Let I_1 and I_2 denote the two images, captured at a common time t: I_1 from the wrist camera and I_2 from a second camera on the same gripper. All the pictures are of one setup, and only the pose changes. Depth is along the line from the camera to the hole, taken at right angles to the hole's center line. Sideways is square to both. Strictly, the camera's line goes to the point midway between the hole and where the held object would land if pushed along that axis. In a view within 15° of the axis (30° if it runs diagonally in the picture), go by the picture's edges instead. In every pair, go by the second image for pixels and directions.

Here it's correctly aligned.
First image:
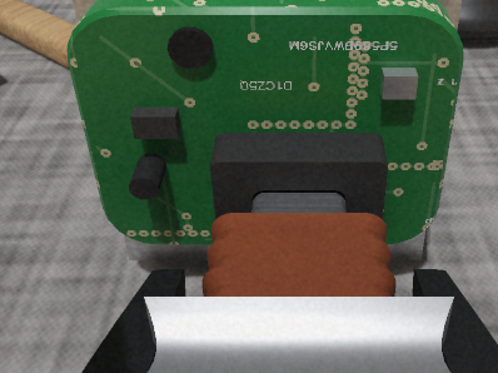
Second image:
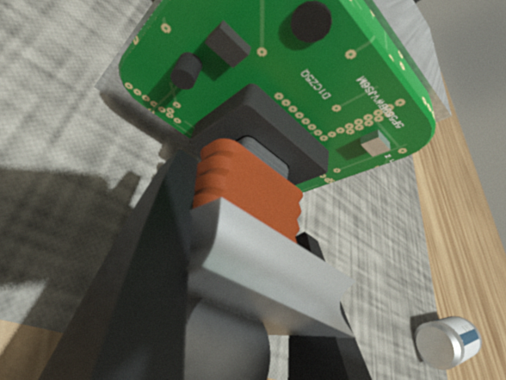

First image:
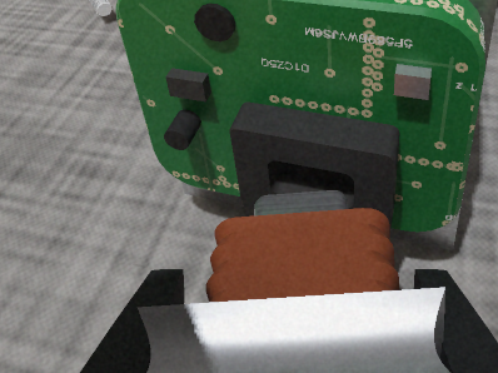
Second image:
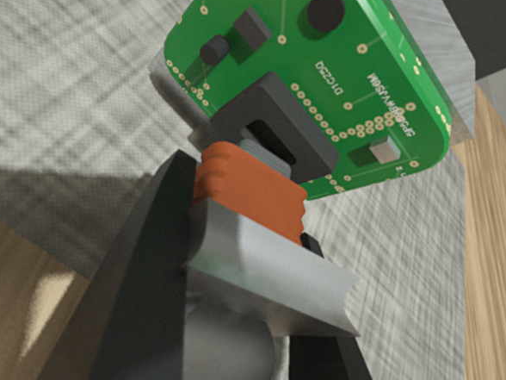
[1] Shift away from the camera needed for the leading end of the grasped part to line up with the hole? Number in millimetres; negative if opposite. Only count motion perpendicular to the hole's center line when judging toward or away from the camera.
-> 0.0
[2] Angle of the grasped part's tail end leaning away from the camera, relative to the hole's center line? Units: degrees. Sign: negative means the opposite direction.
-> +1.1
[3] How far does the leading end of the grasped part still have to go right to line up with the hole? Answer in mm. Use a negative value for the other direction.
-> +0.1
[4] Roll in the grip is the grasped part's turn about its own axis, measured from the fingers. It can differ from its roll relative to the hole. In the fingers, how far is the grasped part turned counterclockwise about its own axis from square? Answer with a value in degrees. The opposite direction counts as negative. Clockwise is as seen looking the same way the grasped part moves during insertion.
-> +5.9
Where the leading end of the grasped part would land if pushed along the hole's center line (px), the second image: [268, 146]

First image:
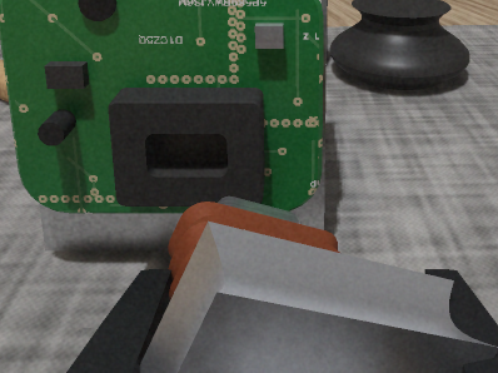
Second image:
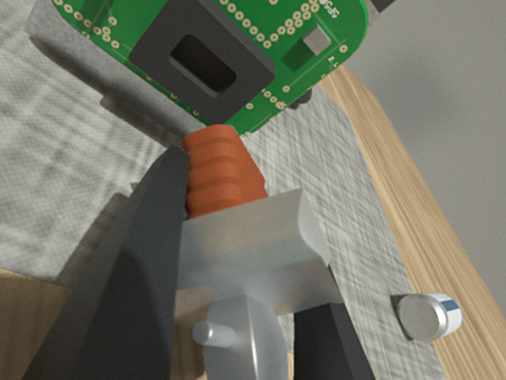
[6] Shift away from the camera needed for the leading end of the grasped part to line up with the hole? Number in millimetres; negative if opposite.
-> -12.3
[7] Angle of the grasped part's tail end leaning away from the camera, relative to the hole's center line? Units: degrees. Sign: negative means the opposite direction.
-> +9.0
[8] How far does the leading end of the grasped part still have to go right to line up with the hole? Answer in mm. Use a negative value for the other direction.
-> -8.8
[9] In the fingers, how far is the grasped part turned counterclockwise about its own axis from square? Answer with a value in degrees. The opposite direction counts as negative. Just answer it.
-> -25.7
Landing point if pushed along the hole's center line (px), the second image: [229, 115]

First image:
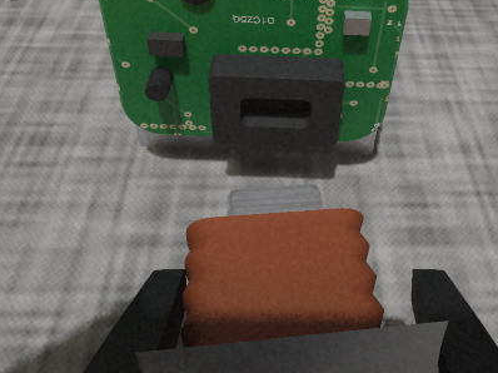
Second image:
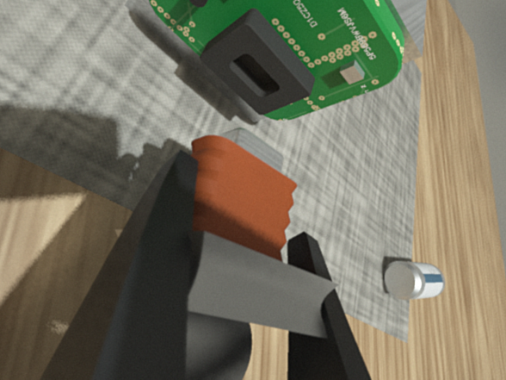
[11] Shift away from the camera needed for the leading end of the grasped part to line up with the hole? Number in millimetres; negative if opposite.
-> +9.2
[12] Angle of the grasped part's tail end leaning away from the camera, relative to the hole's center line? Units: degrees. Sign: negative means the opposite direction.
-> +5.0
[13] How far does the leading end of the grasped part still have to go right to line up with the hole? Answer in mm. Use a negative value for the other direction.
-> -6.4
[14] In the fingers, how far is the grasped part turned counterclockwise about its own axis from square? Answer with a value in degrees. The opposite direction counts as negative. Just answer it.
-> -4.2
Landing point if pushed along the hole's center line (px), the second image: [282, 63]

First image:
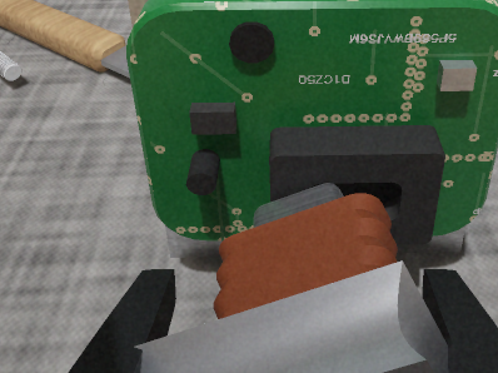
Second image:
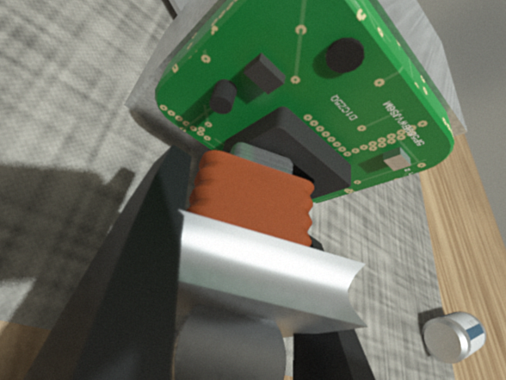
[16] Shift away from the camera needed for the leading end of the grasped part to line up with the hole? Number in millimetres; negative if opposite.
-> +5.8
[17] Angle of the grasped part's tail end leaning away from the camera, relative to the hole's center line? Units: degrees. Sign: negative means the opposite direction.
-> +0.9
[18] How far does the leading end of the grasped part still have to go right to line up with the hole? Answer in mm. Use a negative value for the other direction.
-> +7.3
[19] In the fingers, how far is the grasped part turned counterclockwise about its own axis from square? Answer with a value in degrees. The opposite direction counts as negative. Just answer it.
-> +23.6
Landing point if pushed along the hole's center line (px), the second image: [260, 156]

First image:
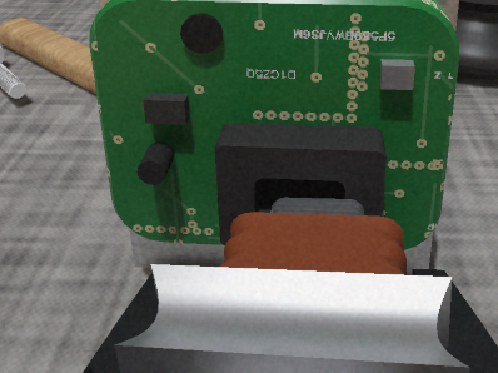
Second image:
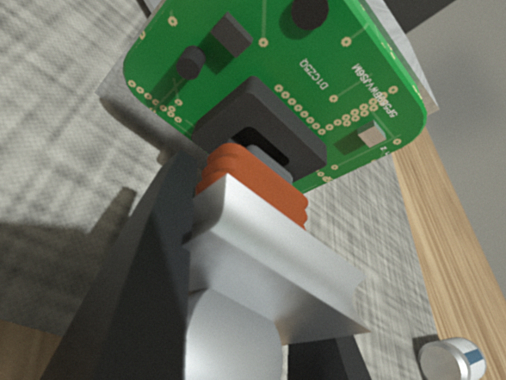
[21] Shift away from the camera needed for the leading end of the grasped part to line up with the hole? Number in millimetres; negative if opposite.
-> -3.6
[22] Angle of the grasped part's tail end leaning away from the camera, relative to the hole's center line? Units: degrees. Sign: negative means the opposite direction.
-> -1.7
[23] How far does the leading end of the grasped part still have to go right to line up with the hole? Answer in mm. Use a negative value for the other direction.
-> -1.6
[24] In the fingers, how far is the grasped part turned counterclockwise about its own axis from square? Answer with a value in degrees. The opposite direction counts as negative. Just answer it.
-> +3.3
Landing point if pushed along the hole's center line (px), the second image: [263, 162]
